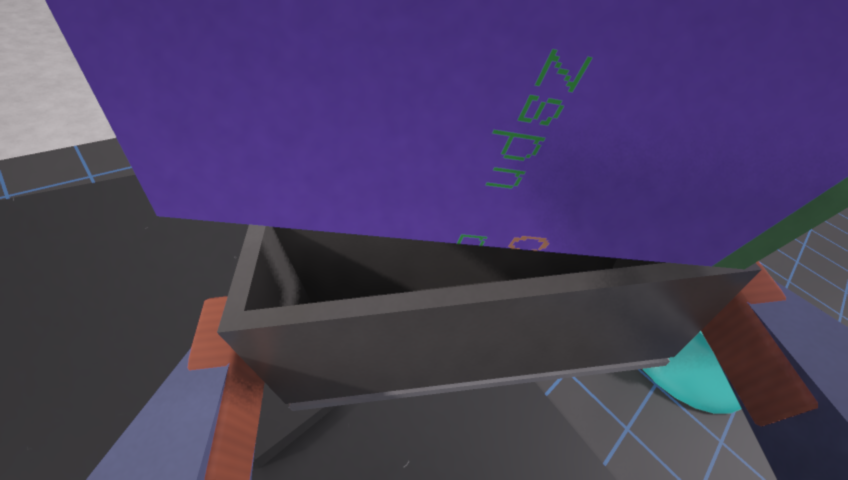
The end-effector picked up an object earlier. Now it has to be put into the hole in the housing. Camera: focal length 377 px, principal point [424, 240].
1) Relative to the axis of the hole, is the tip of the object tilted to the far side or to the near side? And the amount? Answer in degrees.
far side, 2.3°
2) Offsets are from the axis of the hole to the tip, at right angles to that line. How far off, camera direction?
4.1 mm too close to the camera.
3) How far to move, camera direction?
4.1 mm away from the camera.
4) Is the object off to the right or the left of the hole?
It's off to the right.
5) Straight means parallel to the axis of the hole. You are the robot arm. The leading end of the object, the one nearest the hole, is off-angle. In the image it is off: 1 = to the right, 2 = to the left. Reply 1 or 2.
2
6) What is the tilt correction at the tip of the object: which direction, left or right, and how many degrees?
Right, 16.4°
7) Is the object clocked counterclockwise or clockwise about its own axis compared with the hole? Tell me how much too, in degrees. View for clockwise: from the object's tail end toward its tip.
clockwise, 2.1°
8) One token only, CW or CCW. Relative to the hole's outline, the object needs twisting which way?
CCW
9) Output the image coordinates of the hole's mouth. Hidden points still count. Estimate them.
[476, 234]
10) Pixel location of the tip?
[486, 191]
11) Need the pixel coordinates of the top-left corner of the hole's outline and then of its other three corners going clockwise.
[267, 217], [660, 174], [727, 255], [243, 311]
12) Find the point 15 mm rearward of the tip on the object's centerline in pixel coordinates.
[538, 88]
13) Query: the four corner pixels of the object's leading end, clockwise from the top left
[212, 105], [680, 175], [742, 270], [158, 218]
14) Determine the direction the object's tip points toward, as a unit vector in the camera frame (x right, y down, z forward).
[-0.22, 0.59, 0.78]
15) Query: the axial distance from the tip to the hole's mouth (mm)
12.9 mm
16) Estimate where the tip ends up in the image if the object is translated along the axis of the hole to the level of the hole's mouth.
[481, 254]
